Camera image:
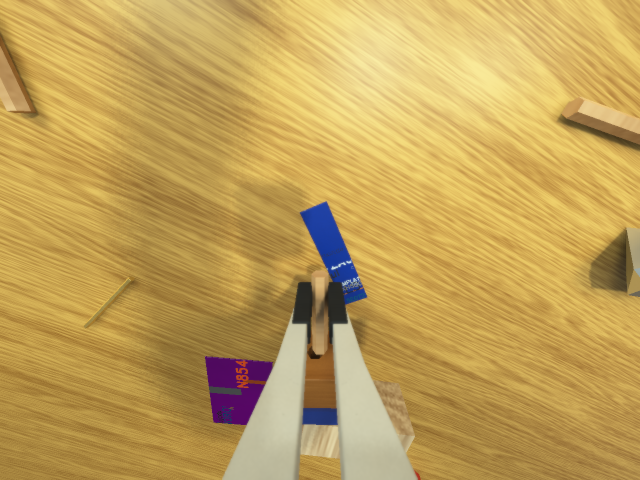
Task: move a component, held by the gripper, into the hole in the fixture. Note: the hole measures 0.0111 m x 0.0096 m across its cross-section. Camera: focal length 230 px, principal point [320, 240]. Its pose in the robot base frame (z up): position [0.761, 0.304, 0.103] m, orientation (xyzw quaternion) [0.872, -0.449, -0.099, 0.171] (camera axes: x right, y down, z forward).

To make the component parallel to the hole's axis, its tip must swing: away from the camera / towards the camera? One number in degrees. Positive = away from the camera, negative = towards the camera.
0.7
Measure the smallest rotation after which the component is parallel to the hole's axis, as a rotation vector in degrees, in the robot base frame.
[0, -1, 0]
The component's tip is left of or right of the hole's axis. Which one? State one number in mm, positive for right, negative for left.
3
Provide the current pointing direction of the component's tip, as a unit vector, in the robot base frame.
[-0.82, -0.58, 0.01]
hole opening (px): [315, 352]
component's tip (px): [319, 349]
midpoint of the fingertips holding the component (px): [320, 291]
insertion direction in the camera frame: [0.00, 0.92, 0.39]
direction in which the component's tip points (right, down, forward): [0.00, 0.93, 0.37]
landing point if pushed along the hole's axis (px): [320, 352]
